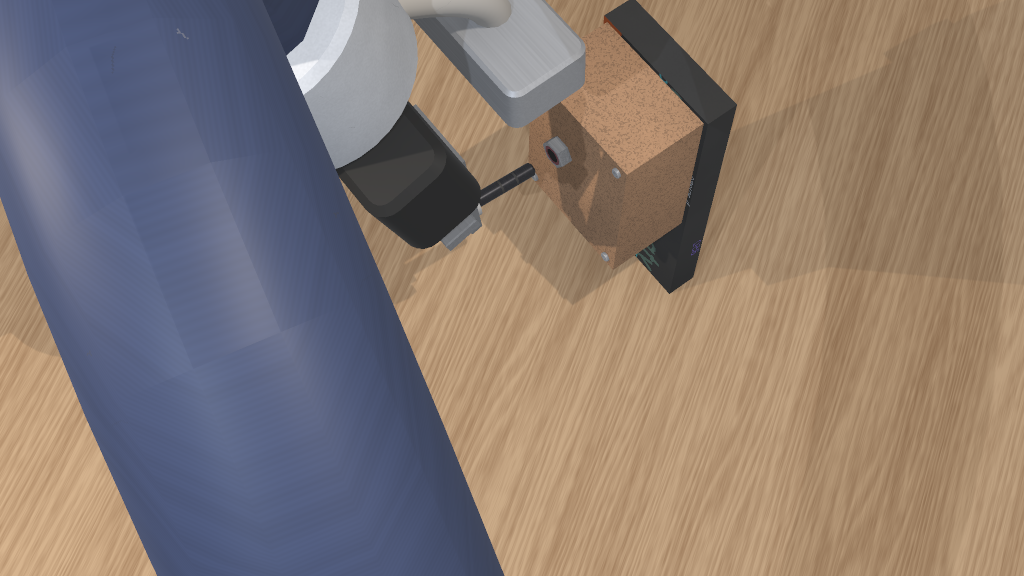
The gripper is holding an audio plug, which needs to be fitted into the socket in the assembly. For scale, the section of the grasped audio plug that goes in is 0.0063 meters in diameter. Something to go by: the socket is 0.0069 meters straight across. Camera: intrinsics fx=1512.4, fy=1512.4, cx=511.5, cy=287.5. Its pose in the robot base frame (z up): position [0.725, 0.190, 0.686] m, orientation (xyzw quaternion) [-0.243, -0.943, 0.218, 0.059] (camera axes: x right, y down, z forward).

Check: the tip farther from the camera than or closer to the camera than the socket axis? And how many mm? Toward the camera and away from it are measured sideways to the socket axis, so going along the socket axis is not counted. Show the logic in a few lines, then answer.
Tip at (532, 168), socket at (552, 155)
Gap along the axis ≈ 11.4 mm
Pushed straight in, it lands at (553, 154)
Its miss has a component of 1.6 px closer to the camera
Scale that way ≈ 0.78 px/mm
Offset = 1.6 / 0.78 = 2.1 mm
Answer: 2.1 mm closer
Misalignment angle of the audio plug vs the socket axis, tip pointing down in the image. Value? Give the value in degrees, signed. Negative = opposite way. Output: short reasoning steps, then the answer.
Tip at (532, 168)
20 mm back along its center line: (493, 190)
If it were straight, that would be at (495, 192)
The difference has a component of 2.1 px up in the image
At about 2.35 px/mm, that's 2.1 / 2.35 = 0.9 mm
Its back end leans asin(0.9 / 20) = 3° that way, so its tip points down in the image
Answer: 3
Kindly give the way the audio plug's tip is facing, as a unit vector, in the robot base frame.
[-1.00, -0.09, 0.00]
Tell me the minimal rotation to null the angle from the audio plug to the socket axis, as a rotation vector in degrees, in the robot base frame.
[0, 0, 3]
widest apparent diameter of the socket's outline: 16 px
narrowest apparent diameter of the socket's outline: 5 px
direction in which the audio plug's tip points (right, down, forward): [0.83, -0.50, 0.25]
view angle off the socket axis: 70°
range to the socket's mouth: 65.9 cm
